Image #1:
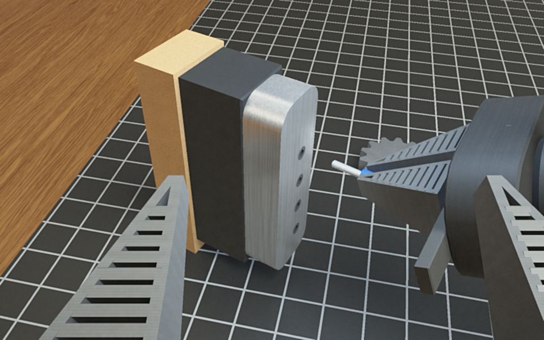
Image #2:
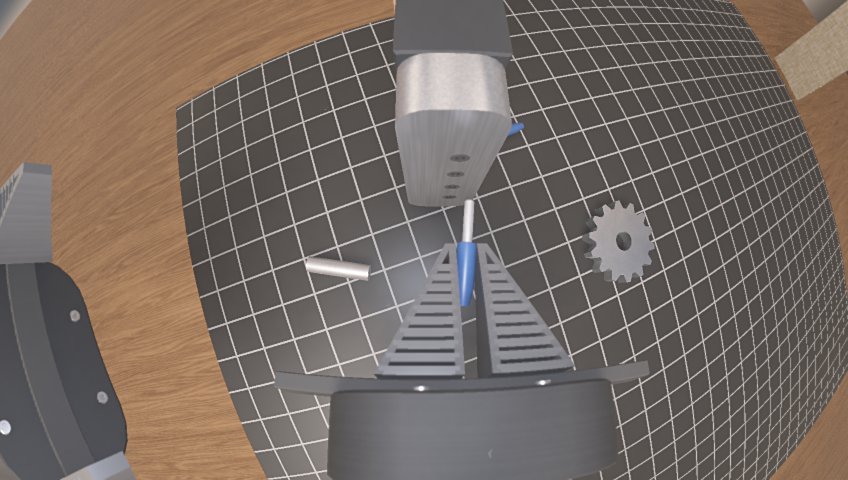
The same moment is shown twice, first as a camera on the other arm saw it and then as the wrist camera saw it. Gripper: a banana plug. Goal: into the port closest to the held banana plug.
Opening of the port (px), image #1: [301, 153]
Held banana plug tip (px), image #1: [332, 163]
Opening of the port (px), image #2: [460, 158]
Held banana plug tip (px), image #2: [469, 200]
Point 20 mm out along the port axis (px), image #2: [461, 204]
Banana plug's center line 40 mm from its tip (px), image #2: [463, 299]
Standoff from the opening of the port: 1.8 cm
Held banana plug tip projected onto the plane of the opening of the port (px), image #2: [467, 159]
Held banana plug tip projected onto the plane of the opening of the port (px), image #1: [304, 152]
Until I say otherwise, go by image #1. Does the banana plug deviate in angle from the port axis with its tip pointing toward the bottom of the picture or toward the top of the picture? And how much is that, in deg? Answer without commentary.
Up, 2.0°
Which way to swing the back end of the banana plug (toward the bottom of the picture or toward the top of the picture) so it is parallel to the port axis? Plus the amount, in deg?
Up, 2.0°
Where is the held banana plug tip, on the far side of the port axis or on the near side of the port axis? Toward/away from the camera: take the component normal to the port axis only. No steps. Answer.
Far side
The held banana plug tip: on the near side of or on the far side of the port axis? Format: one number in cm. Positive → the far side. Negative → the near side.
0.4
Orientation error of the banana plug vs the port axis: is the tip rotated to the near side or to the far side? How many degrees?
Far side, 5.3°
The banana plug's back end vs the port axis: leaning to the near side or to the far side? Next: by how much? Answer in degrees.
Near side, 5.3°
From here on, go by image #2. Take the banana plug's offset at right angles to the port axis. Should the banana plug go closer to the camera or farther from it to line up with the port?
Closer
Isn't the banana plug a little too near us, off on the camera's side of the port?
No
